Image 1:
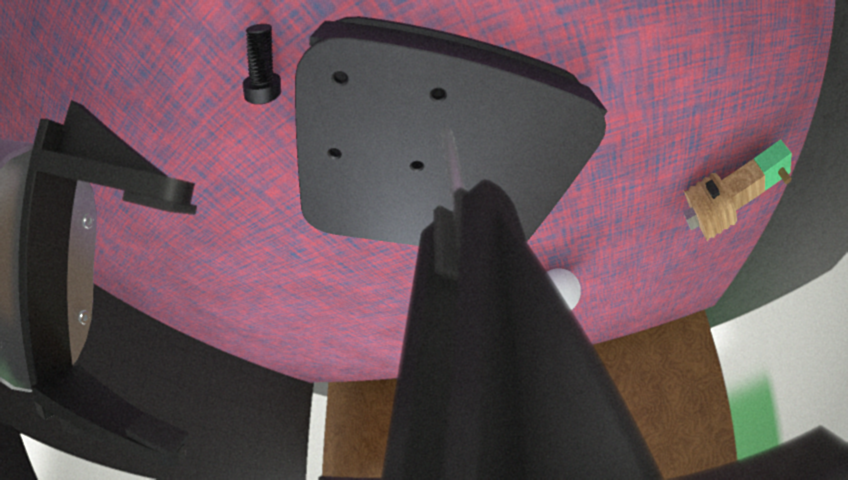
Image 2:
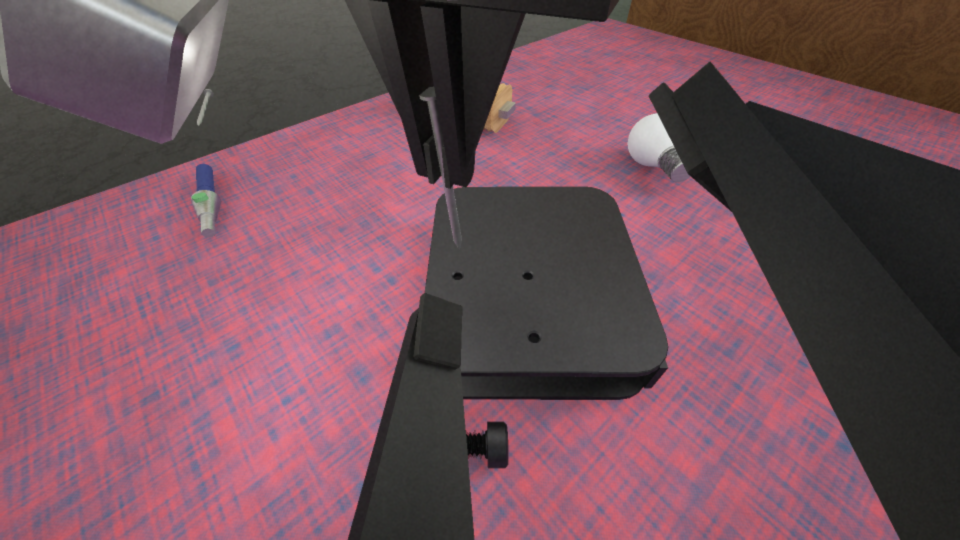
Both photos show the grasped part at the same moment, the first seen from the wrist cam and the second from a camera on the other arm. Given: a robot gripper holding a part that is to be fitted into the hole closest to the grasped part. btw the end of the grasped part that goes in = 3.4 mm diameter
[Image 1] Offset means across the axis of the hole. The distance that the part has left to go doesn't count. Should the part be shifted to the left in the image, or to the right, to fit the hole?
It should be shifted to the left.
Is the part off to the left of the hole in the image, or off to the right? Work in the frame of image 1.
It's off to the right.
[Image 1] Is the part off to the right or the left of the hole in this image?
The right
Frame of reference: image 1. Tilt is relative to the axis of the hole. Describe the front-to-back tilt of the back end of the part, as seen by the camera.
Leaning toward the camera
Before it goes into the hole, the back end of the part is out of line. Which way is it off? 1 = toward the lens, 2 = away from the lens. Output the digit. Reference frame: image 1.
1
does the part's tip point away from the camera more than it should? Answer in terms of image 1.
yes
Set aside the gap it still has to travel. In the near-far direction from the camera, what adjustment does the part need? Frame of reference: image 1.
Move it nearer the camera.
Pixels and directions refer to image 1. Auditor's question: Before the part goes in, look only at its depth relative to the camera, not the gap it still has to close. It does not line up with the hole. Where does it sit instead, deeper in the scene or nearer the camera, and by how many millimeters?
Deeper in the scene, 1.9 mm
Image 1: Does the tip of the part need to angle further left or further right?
Further right
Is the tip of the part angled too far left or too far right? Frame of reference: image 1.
Too far left
